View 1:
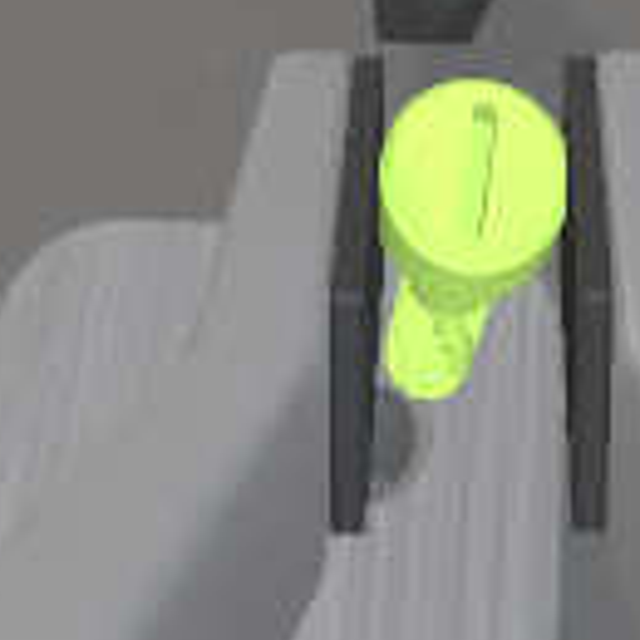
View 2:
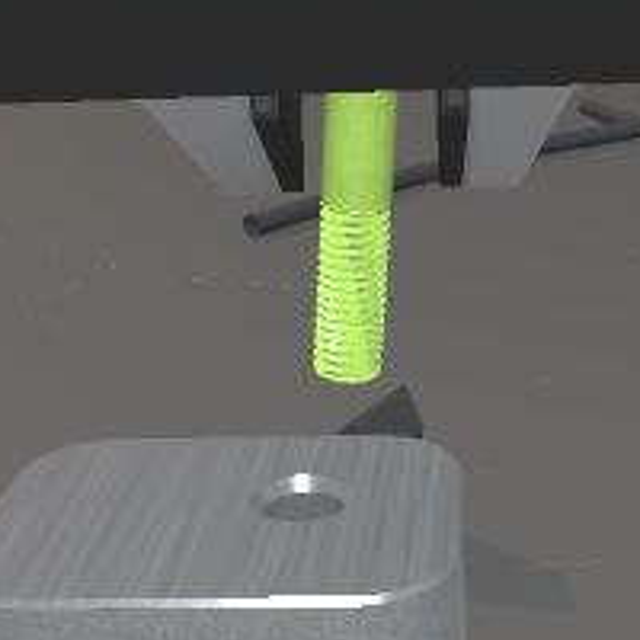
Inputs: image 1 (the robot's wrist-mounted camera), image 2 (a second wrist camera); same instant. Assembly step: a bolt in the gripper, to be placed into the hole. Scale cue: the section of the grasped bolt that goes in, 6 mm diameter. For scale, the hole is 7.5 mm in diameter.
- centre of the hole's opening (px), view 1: (364, 431)
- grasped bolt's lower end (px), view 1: (428, 355)
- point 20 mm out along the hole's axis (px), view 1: (355, 303)
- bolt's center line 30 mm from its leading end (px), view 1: (476, 174)
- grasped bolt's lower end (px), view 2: (347, 370)
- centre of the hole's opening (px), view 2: (302, 497)
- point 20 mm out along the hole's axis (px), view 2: (286, 285)
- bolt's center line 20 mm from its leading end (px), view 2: (359, 146)
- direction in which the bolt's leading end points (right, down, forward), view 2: [-0.07, 0.87, 0.48]
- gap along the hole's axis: 12 mm
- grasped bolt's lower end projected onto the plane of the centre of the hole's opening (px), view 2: (354, 495)
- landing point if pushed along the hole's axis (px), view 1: (429, 429)

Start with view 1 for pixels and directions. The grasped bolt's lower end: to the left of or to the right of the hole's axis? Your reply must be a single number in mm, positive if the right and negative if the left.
5

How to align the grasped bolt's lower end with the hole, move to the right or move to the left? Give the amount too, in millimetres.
left, 5 mm

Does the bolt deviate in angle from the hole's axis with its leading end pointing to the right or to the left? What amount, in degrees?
left, 5.6°

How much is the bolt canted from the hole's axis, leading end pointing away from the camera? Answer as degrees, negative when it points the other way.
5.4

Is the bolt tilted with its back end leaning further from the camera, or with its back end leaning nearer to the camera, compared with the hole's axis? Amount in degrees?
nearer, 5.4°
